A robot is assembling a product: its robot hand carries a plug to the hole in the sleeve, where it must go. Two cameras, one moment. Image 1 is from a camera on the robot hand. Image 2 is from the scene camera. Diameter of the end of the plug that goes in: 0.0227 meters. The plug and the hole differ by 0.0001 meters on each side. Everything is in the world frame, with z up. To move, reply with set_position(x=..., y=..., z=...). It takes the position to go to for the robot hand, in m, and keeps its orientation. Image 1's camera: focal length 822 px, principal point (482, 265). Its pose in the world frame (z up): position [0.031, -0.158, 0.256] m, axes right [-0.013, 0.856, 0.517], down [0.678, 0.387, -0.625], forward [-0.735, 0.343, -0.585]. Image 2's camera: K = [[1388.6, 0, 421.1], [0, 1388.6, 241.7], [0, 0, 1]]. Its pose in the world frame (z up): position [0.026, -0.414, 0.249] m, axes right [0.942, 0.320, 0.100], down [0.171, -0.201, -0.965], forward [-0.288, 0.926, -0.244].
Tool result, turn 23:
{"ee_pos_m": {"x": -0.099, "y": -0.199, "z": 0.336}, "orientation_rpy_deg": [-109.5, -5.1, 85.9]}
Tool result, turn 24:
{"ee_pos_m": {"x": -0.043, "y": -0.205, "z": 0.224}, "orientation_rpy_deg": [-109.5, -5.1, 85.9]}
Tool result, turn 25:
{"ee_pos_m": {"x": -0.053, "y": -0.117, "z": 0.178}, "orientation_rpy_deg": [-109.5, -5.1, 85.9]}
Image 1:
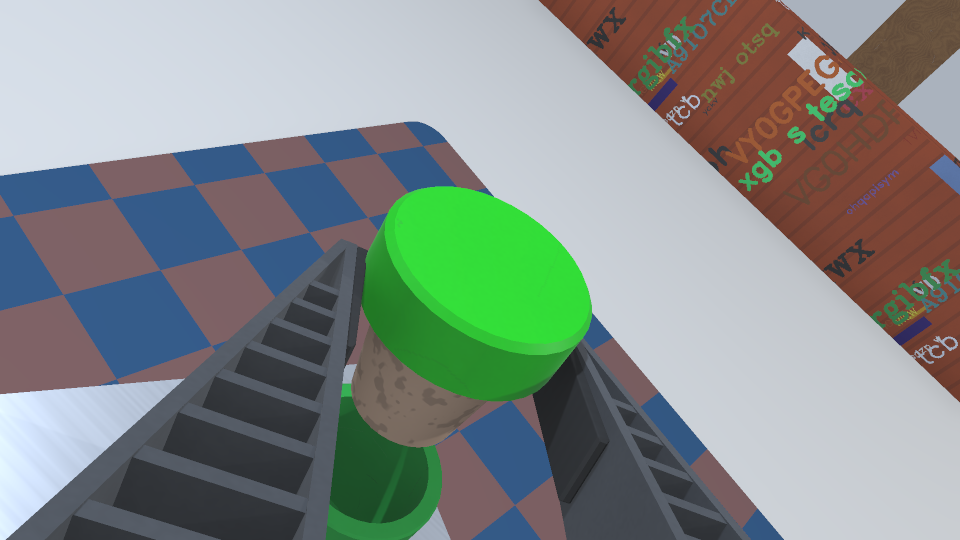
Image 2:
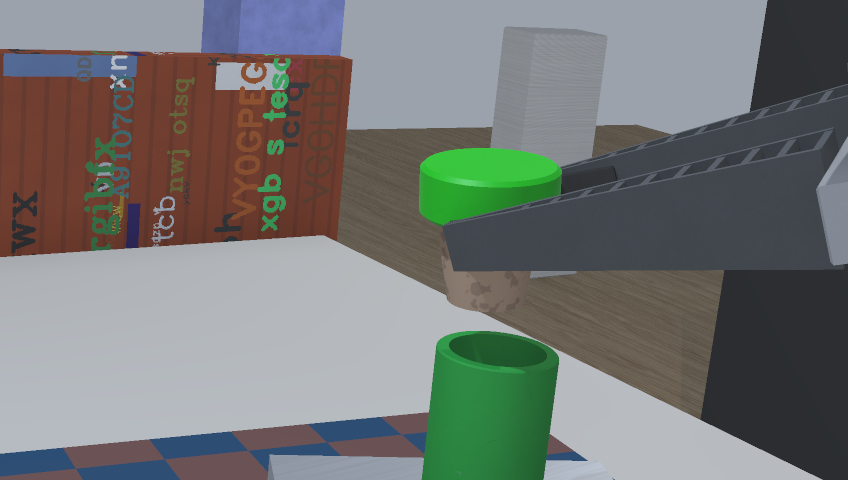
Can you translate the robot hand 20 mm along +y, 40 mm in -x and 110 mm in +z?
set_position(x=-0.093, y=-0.097, z=0.288)

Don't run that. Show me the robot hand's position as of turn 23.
{"x": -0.099, "y": -0.199, "z": 0.336}

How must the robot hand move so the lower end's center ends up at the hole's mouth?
set_position(x=-0.049, y=-0.118, z=0.166)
